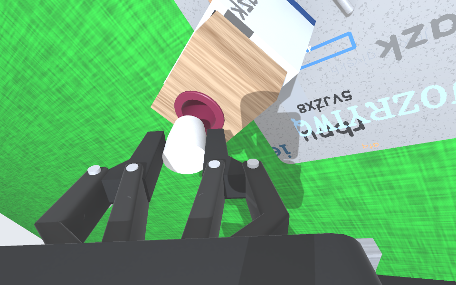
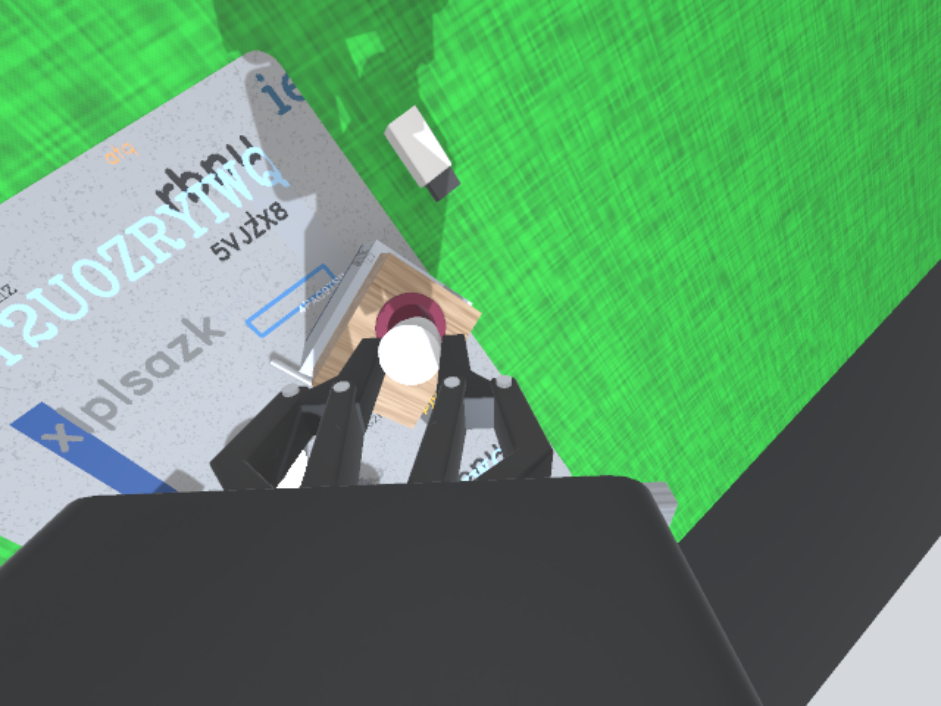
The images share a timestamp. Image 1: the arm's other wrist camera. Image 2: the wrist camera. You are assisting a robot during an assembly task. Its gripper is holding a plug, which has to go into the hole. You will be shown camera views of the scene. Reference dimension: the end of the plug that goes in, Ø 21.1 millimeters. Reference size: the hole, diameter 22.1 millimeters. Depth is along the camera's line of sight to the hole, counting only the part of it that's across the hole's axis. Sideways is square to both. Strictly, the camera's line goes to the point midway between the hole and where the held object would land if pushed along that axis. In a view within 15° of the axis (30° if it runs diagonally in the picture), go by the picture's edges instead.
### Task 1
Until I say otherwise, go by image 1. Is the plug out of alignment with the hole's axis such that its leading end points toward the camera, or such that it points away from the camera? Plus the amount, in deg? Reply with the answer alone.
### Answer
Away, 14 deg
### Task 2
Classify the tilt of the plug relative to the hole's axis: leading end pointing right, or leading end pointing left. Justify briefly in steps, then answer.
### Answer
Leading end at x=189, y=127
20 mm back along its center line: x=185, y=152
If it were straight, that would be at x=172, y=152
The difference has a component of 11.3 px right
At about 1.98 px/mm, that's 11.3 / 1.98 = 5.7 mm
Its rear end leans asin(5.7 / 20) = 17° that way, so its leading end points left
Answer: Left
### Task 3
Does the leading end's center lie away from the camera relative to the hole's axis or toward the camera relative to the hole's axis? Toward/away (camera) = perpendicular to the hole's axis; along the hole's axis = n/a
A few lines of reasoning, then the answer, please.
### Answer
Image 1: leading end at x=189, y=127, hole at x=198, y=115
Image 2: leading end at x=418, y=336, hole at x=412, y=328
Let g be the gap along the axis, d the offset away from image 1's camera, and s the offset to the right in image 1
s ≈ -0.4 mm
In image 1 it looks 8.7 mm out along the axis: 0.74 g + 0.67 d = 8.7
In image 2 it looks 1.0 mm across the axis (down is positive): -0.98 d + 0.22 s = 1.0
Solving: g = 12.8 mm, d = -1.1 mm
Answer: Toward
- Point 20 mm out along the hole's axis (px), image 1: x=183, y=137
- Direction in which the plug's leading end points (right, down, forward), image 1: [-0.02, -0.68, 0.73]
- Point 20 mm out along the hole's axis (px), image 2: x=423, y=337
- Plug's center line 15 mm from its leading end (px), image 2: x=413, y=347
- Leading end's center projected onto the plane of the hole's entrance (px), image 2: x=411, y=331
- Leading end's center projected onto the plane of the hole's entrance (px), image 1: x=198, y=113
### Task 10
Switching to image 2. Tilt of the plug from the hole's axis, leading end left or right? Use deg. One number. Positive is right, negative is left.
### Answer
+21
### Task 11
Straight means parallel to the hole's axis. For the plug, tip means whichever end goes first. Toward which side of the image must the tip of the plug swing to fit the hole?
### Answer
Left
